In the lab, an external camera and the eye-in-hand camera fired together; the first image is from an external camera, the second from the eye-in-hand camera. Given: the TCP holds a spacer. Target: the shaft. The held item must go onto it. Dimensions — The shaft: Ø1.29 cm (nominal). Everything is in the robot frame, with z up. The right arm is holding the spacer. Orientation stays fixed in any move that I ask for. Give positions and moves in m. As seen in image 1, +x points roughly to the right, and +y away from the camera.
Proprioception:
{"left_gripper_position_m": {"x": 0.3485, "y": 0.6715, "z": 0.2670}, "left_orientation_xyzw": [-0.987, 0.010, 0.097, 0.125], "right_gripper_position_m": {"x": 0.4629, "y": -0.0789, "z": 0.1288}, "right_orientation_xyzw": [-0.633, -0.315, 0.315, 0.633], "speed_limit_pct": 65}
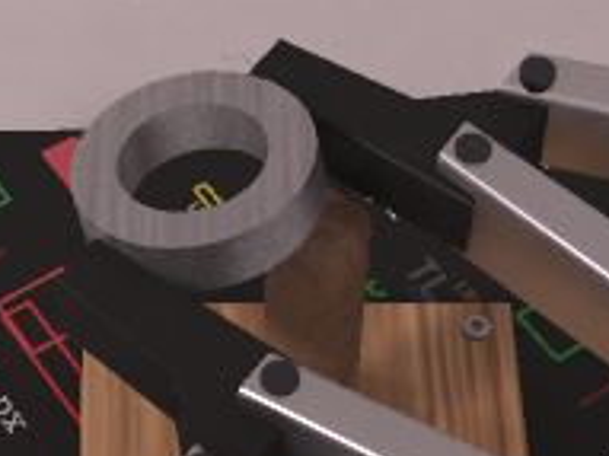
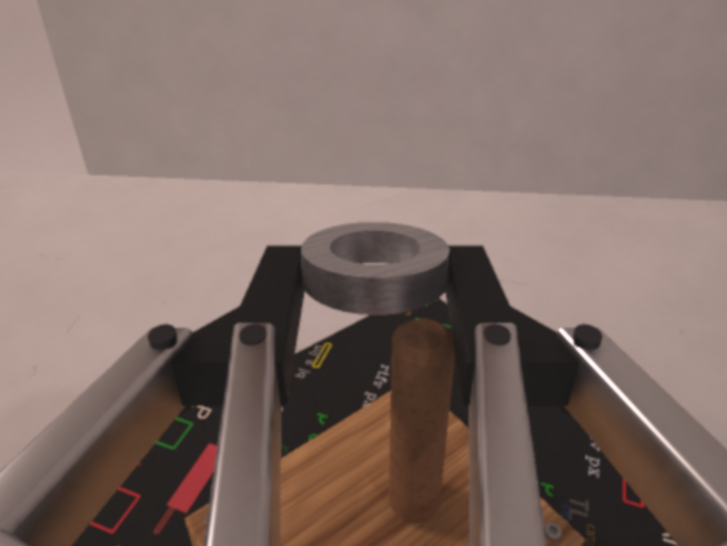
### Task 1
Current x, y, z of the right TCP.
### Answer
{"x": 0.4629, "y": -0.0789, "z": 0.1288}

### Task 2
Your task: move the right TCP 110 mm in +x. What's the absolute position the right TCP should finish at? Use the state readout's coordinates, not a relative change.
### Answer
{"x": 0.5729, "y": -0.0789, "z": 0.1288}

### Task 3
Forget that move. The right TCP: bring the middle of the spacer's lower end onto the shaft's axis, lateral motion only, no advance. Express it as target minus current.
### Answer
{"x": 0.0145, "y": 0.0014, "z": 0.0000}
